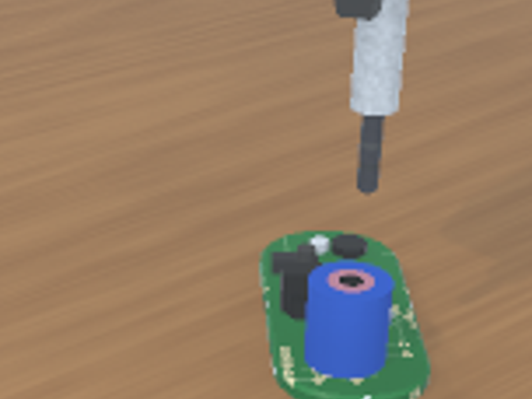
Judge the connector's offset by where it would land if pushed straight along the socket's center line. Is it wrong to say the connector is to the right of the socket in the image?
No
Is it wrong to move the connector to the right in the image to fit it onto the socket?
Yes
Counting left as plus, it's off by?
-1 mm
